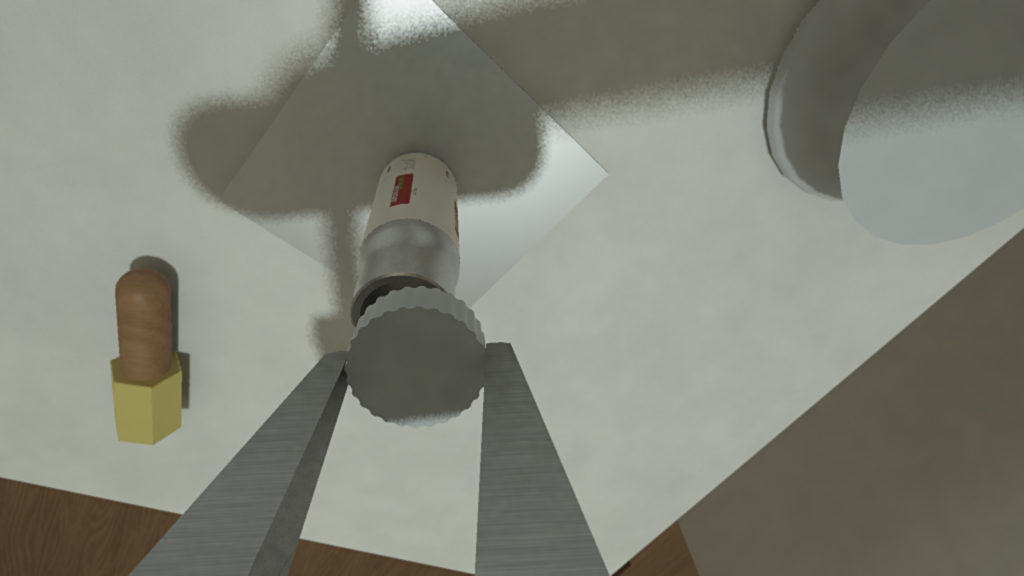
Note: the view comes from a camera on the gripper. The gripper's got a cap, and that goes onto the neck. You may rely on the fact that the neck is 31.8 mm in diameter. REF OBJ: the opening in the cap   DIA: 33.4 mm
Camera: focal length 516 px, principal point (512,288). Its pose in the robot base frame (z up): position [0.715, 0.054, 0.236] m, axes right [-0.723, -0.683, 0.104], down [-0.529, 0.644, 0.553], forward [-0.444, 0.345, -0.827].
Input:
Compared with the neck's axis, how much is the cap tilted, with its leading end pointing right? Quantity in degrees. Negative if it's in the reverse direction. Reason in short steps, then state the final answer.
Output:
Leading end at (420,345)
10 mm back along its center line: (417,363)
If it were straight, that would be at (418,369)
The difference has a component of 1.3 px left
At about 3.77 px/mm, that's 1.3 / 3.77 = 0.3 mm
Its rear end leans asin(0.3 / 10) = 2° that way, so its leading end points right
Answer: 2

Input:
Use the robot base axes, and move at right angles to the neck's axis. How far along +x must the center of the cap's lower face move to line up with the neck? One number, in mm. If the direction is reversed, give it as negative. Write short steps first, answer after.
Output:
Move right ≈ -5.6 mm, along [-0.84, -0.55, 0.00]
Move farther from the camera ≈ 0.8 mm, along [-0.55, 0.84, 0.00]
x: -5.6 × -0.84 + 0.8 × -0.55 = 4.3 mm
Answer: 4.3

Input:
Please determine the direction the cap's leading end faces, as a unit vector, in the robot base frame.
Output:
[-0.13, 0.13, -0.98]

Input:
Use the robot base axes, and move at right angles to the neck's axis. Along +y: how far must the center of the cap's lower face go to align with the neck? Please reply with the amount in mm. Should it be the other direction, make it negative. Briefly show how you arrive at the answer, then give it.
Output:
Move right ≈ -5.6 mm, along [-0.84, -0.55, 0.00]
Move farther from the camera ≈ 0.8 mm, along [-0.55, 0.84, 0.00]
y: -5.6 × -0.55 + 0.8 × 0.84 = 3.8 mm
Answer: 3.8

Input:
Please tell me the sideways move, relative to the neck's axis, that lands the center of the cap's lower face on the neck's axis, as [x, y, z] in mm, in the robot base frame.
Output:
[4.2, 3.7, 0.0]

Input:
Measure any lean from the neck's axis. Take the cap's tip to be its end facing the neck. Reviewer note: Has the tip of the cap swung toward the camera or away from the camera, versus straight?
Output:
The tip has swung 11° away from the camera.

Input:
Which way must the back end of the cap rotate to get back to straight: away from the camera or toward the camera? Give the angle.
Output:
Away from the camera, 11°

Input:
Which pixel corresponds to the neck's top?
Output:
(403,317)

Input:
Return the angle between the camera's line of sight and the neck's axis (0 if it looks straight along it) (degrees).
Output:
37°

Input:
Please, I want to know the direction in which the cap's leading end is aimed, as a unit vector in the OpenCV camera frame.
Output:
[-0.10, -0.39, 0.92]

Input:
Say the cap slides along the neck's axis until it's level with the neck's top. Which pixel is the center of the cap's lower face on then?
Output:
(422,316)
